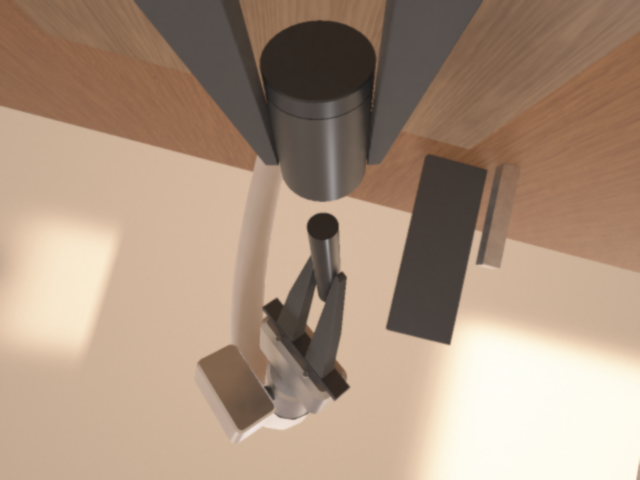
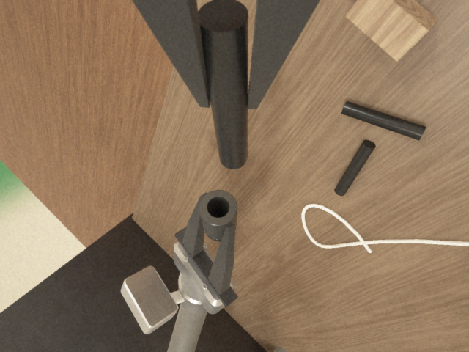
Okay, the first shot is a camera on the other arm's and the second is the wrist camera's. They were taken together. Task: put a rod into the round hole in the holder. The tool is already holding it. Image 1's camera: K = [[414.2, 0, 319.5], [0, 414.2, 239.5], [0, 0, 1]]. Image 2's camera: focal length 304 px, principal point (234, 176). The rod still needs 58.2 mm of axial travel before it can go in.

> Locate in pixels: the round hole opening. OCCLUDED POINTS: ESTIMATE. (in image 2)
(218, 207)
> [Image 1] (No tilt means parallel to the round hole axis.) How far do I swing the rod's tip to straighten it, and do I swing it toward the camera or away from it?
3°, toward the camera
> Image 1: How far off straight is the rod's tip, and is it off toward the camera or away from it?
3°, away from the camera
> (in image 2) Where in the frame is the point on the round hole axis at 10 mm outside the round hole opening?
(217, 201)
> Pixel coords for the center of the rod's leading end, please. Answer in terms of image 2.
(233, 156)
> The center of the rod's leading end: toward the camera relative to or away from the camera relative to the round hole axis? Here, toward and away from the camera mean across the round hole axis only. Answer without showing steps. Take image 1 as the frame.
away
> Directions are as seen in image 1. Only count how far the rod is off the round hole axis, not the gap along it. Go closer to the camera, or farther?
Closer.
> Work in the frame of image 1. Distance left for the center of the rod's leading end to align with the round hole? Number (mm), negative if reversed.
-2
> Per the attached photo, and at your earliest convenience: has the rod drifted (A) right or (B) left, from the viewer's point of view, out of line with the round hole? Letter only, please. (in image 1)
B
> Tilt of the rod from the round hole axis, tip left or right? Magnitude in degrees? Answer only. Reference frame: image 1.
left, 1°
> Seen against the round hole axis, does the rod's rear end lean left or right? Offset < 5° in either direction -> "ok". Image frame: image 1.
ok
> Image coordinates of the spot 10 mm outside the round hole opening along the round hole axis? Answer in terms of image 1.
(324, 184)
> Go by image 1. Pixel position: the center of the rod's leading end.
(322, 226)
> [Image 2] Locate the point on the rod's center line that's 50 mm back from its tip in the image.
(228, 88)
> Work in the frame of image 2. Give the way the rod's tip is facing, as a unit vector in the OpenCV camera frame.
[0.04, 0.45, 0.89]
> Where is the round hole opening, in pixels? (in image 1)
(323, 166)
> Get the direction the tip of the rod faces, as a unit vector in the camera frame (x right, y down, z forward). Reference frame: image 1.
[-0.06, -0.48, -0.87]
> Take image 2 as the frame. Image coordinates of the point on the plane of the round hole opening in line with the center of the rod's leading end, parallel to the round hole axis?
(232, 200)
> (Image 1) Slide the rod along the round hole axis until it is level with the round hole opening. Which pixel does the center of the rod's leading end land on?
(316, 139)
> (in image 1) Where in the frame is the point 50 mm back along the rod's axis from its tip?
(327, 272)
